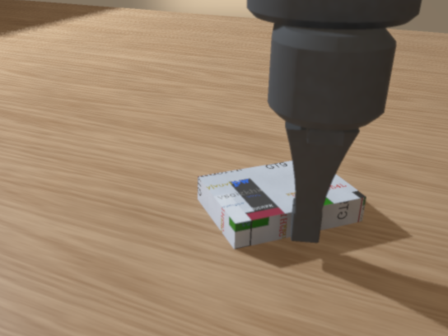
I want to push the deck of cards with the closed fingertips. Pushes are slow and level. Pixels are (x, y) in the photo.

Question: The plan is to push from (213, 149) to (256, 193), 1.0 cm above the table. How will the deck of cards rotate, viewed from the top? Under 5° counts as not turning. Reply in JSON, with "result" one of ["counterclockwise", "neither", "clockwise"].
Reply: {"result": "counterclockwise"}
